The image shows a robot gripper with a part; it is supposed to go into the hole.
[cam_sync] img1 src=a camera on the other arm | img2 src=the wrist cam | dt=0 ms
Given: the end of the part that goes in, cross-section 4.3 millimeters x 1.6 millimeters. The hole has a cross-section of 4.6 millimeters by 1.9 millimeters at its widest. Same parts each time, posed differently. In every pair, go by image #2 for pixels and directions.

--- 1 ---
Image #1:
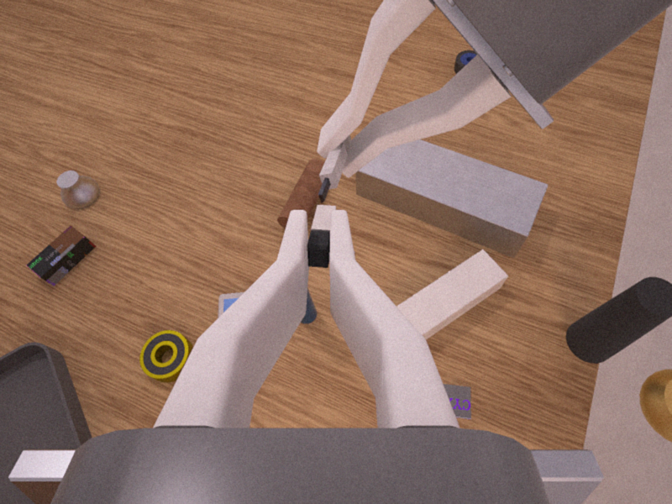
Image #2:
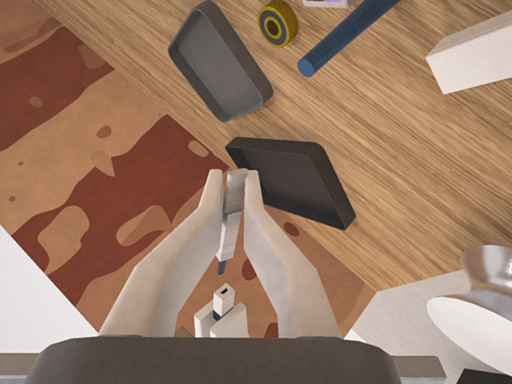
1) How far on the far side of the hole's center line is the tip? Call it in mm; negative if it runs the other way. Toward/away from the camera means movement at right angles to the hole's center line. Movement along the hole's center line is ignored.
+3
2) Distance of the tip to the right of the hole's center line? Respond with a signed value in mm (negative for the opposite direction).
-2
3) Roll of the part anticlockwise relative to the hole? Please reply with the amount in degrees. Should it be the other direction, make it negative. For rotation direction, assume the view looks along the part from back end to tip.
-17

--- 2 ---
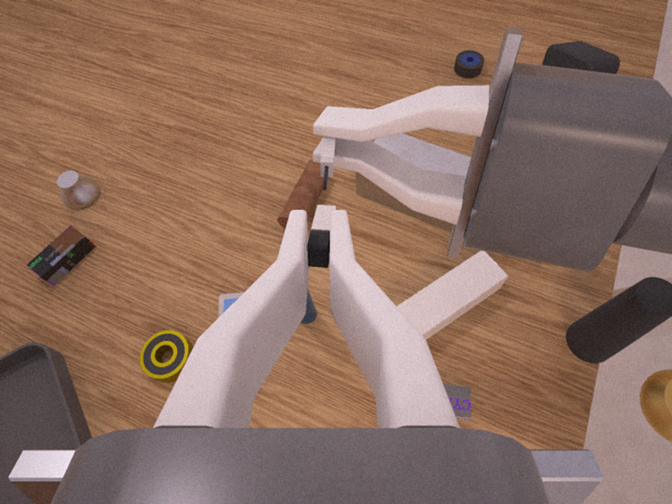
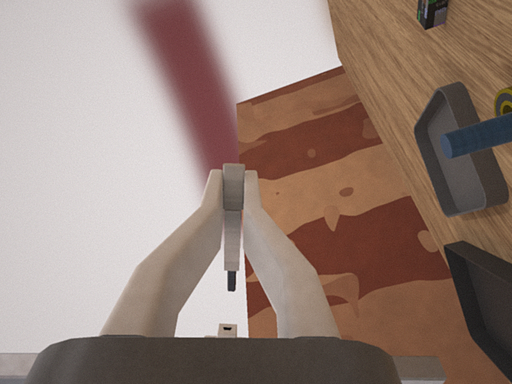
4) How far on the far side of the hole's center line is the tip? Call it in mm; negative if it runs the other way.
+4
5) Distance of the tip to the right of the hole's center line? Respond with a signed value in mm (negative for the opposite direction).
+2
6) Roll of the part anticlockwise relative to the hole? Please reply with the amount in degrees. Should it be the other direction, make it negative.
+2

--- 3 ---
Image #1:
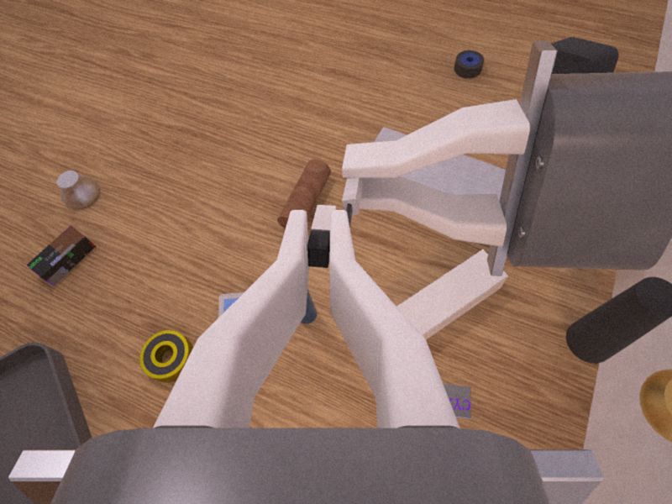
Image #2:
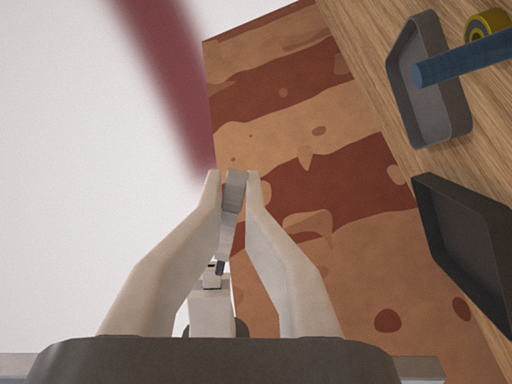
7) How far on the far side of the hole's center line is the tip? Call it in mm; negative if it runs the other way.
-8
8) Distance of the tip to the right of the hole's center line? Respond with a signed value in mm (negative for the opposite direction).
+4
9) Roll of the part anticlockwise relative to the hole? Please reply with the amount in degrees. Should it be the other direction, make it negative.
-12

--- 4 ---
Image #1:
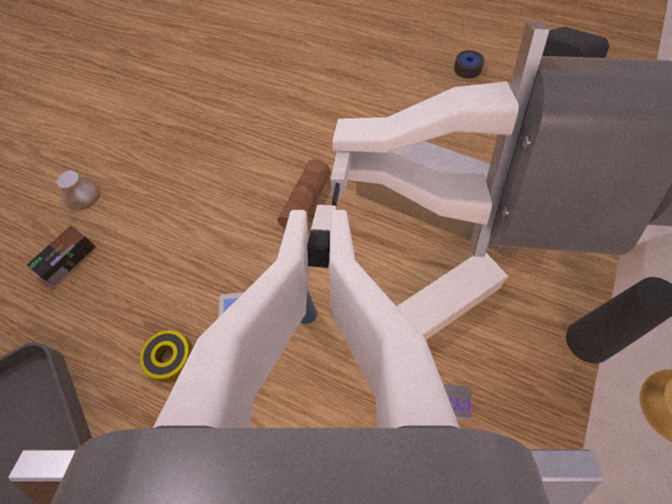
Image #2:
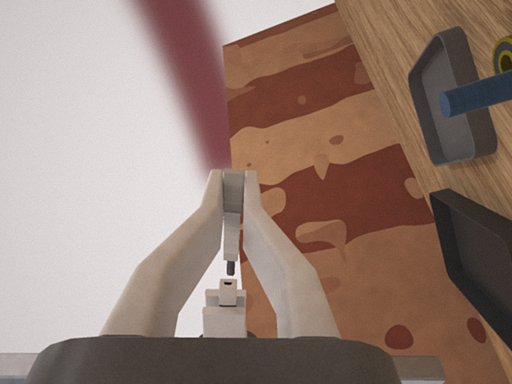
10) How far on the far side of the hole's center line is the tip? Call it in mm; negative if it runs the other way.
-2
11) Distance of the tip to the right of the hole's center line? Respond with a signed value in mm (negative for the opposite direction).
+1
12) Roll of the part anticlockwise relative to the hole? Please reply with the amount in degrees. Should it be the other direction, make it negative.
-4

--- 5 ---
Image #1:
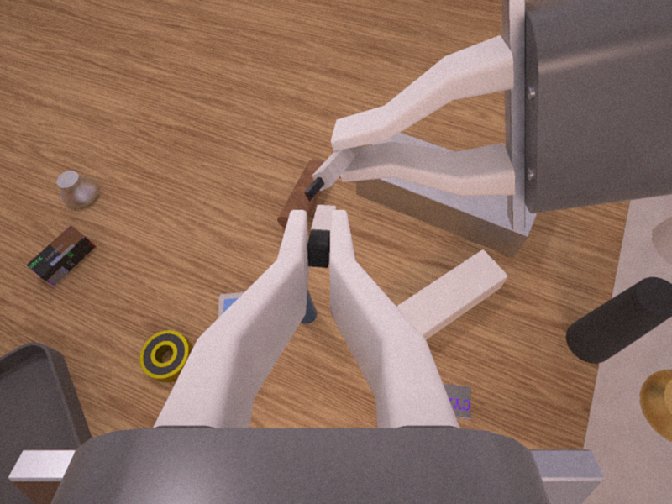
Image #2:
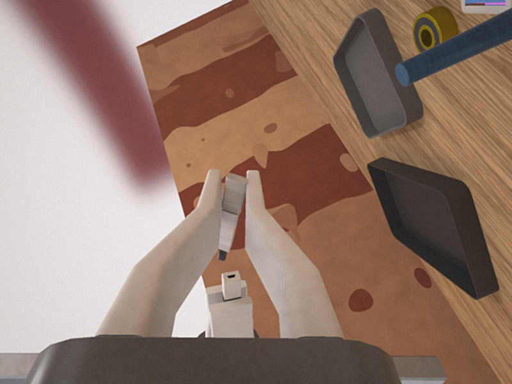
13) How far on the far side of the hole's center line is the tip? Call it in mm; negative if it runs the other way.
+7
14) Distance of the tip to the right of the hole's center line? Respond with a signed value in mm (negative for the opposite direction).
-5
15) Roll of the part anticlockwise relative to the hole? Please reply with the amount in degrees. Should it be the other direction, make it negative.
-31
